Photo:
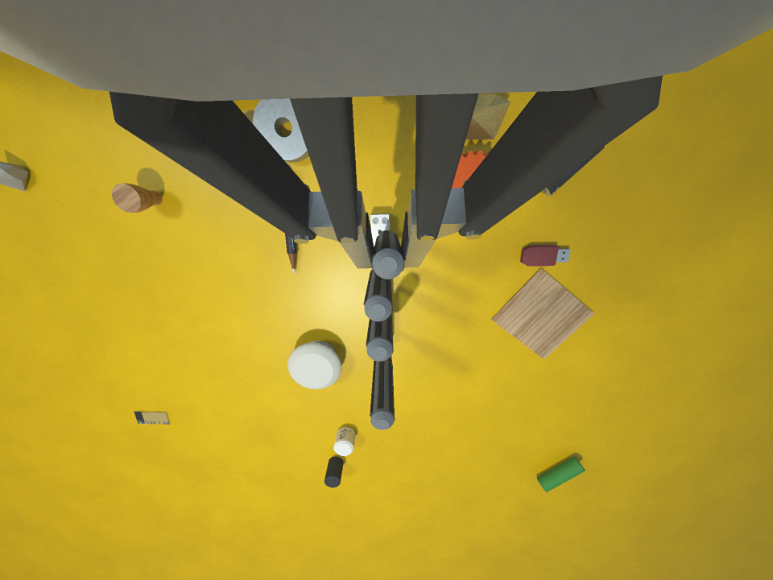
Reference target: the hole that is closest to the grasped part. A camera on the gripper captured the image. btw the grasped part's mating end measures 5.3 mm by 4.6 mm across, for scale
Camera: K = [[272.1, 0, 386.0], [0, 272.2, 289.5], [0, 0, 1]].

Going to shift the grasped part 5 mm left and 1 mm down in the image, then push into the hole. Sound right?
Yes. It's already straight, so go ahead.
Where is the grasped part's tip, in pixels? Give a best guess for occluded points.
[387, 231]
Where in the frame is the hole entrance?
[380, 231]
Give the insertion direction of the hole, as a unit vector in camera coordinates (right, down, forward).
[0.00, -0.33, 0.94]
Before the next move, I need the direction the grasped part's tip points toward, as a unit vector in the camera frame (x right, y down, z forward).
[0.00, -0.33, 0.95]
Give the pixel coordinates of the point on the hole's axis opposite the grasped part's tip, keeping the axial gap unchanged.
[380, 232]
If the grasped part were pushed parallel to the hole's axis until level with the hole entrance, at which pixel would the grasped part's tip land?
[387, 230]
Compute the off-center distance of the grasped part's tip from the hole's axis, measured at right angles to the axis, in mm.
6 mm
